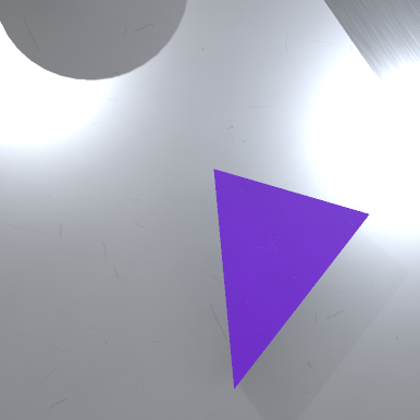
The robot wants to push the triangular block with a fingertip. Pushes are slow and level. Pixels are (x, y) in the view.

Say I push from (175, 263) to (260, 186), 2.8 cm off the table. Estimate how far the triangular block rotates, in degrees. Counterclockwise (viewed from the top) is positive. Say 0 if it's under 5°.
-29
